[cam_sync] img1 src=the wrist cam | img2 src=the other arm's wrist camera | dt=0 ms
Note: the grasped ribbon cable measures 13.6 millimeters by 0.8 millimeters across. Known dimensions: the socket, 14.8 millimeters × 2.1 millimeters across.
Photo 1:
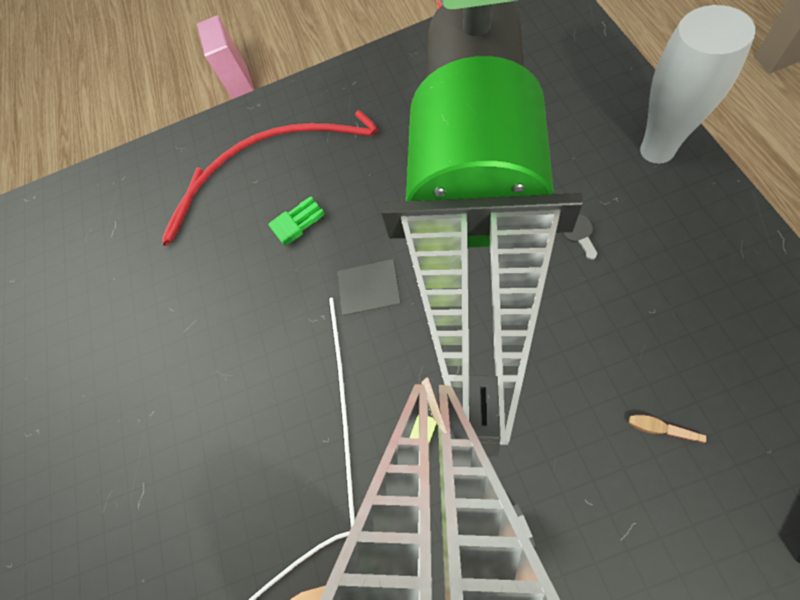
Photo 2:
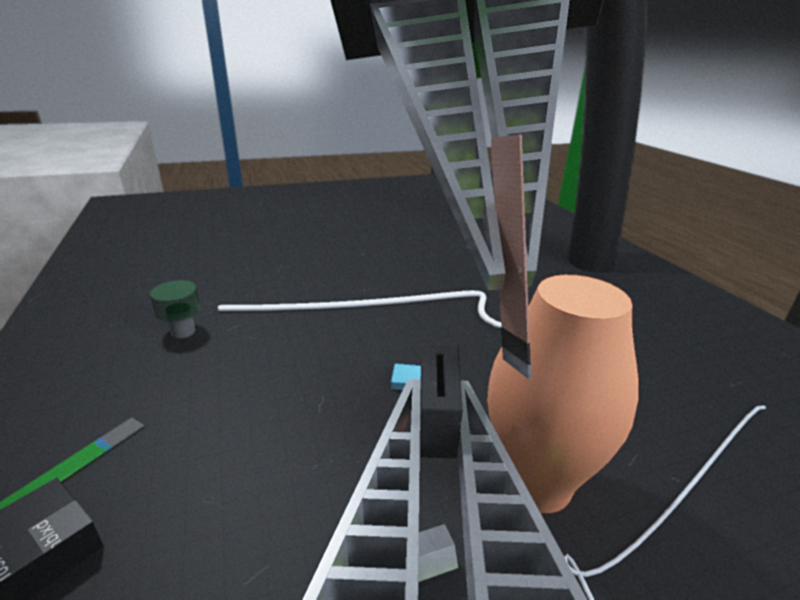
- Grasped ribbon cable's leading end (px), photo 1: (427, 400)
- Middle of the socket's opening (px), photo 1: (483, 405)
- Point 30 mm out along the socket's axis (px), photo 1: (485, 369)
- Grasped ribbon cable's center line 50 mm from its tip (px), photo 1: (434, 404)
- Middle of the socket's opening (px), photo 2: (440, 374)
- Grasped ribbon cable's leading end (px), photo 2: (516, 368)
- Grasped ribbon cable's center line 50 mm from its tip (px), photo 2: (507, 178)
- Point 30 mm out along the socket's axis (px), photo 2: (446, 290)
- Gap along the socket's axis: 3.4 mm
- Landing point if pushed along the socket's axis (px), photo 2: (514, 376)
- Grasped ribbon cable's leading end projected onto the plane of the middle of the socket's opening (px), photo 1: (428, 404)
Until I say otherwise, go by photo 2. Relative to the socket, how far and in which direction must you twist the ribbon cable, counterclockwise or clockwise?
Twist it 21° clockwise.
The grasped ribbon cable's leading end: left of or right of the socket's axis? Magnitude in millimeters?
Right, 19.8 mm
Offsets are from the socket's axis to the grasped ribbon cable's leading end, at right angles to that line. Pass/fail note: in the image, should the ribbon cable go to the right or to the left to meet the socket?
To the left
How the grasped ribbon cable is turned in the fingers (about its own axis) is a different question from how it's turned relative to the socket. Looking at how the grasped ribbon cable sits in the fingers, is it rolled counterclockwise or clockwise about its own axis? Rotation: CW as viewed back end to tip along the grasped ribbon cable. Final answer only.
Counterclockwise
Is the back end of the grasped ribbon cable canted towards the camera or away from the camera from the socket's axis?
Away
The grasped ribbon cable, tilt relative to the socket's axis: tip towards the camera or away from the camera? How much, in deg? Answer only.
Towards, 21°
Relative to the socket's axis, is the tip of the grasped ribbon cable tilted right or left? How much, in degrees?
Right, 11°
